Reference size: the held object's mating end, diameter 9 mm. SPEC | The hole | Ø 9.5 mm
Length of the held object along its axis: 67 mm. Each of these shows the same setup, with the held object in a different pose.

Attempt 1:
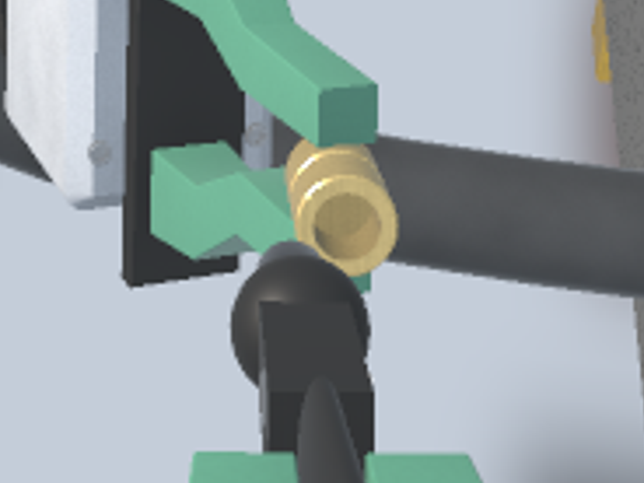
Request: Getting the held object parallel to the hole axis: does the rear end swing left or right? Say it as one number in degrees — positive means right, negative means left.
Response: 0
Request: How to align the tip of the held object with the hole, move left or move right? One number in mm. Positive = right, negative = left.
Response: 8.8
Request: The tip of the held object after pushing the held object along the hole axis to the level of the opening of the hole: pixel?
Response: (283, 232)
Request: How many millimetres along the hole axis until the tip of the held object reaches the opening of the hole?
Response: 14.6 mm

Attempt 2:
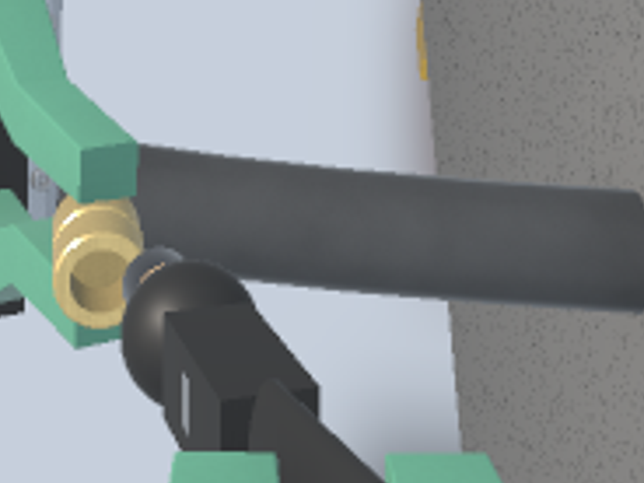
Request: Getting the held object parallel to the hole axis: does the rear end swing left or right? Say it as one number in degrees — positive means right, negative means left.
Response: -10
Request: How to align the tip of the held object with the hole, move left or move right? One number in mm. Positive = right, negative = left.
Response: -7.2
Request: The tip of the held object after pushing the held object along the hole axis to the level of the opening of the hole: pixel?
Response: (138, 203)
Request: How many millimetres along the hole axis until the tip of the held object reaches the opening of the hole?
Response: 28.9 mm

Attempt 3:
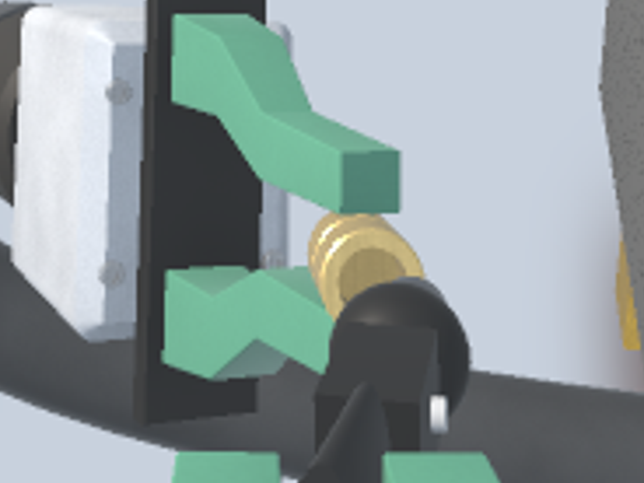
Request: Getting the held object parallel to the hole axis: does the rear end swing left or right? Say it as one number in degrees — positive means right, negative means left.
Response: 15
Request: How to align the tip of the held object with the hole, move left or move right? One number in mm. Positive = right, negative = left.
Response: -3.5
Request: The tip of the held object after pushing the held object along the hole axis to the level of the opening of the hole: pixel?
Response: (399, 291)
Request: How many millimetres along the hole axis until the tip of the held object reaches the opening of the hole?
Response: Hard to tell when looking along the axis: probably 0 to 20 mm. A side view would help.
